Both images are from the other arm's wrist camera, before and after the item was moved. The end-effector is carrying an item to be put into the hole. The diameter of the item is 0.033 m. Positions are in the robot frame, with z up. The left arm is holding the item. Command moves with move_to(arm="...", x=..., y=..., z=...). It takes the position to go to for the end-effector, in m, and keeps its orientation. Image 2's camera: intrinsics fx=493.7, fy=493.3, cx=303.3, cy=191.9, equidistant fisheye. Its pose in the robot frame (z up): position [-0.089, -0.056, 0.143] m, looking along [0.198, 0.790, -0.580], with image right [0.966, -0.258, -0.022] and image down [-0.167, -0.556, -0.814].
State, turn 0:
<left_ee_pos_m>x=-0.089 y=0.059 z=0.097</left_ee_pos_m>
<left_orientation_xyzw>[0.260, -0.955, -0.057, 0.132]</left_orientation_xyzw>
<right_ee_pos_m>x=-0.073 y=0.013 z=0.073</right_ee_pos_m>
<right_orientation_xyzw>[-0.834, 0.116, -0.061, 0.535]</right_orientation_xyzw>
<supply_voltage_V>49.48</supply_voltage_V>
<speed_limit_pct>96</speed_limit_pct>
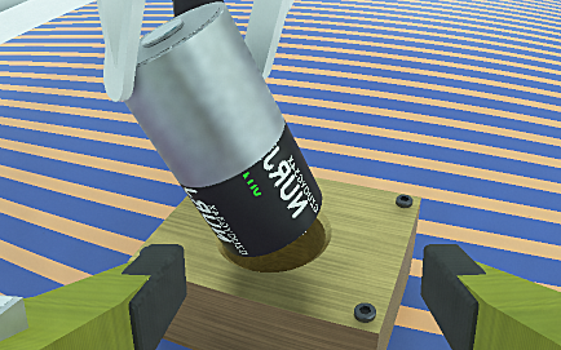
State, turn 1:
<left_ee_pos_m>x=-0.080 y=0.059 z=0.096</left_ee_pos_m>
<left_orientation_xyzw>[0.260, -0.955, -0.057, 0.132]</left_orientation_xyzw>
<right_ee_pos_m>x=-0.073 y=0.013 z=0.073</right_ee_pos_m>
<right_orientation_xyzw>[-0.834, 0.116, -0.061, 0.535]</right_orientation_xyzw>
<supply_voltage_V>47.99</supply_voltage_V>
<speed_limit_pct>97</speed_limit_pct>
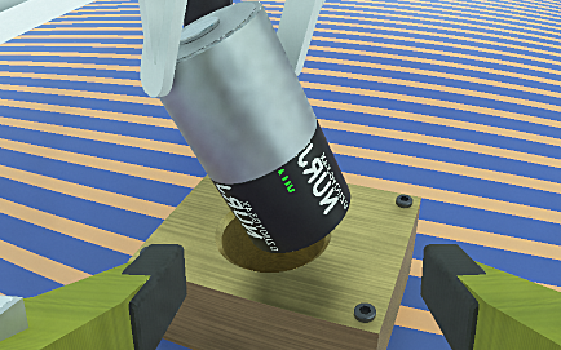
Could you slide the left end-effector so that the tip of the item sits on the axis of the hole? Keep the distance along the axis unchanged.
move_to(arm="left", x=-0.086, y=0.070, z=0.096)
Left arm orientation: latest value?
[0.260, -0.955, -0.057, 0.132]
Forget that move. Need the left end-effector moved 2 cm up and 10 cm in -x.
move_to(arm="left", x=-0.180, y=0.059, z=0.116)
